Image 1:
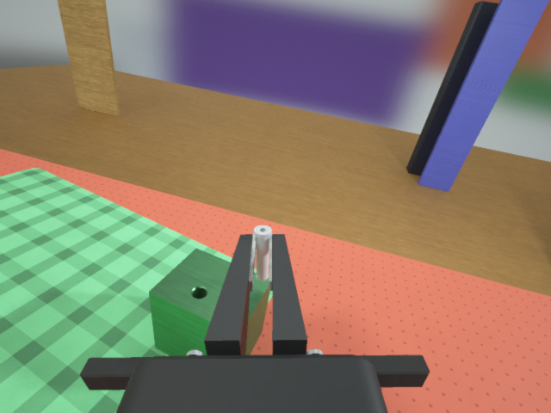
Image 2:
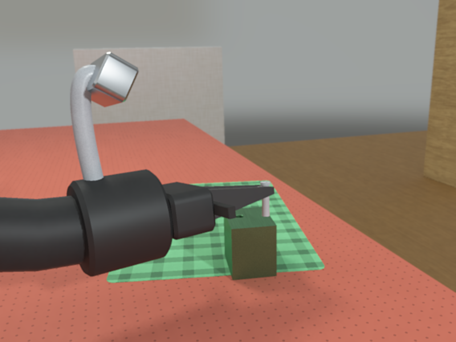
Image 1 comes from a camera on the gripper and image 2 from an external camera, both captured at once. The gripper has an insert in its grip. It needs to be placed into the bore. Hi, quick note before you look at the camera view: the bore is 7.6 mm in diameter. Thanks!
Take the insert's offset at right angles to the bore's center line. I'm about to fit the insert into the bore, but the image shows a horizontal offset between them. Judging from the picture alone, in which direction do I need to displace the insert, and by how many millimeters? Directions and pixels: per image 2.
Left, 24.1 mm.
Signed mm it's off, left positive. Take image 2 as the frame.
-24.1 mm
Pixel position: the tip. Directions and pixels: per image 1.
[261, 276]
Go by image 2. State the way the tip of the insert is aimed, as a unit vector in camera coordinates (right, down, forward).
[0.02, 0.99, 0.12]
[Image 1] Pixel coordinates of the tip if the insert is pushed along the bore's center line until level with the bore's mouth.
[260, 287]
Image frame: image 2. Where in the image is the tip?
[265, 215]
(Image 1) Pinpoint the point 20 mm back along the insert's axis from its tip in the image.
[262, 246]
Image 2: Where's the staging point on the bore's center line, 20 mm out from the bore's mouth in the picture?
[238, 196]
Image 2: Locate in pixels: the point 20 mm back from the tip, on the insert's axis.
[265, 193]
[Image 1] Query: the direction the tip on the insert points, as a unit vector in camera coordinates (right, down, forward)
[-0.04, 0.88, 0.46]
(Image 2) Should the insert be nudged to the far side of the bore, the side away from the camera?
Yes
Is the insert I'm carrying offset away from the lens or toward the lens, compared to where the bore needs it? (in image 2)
It's offset toward the lens.
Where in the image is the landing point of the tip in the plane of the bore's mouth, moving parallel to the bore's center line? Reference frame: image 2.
[265, 224]
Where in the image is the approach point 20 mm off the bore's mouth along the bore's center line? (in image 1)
[200, 264]
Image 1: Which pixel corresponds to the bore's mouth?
[199, 292]
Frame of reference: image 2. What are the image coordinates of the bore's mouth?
[239, 216]
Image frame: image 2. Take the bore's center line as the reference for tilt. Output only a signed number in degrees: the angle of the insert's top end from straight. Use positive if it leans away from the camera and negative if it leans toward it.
7
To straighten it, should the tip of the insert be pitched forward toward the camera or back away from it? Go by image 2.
The tip should be pitched back away from the camera.
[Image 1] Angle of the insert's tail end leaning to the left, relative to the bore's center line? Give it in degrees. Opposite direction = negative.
6
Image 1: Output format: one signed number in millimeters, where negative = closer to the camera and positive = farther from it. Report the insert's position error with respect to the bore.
5.9
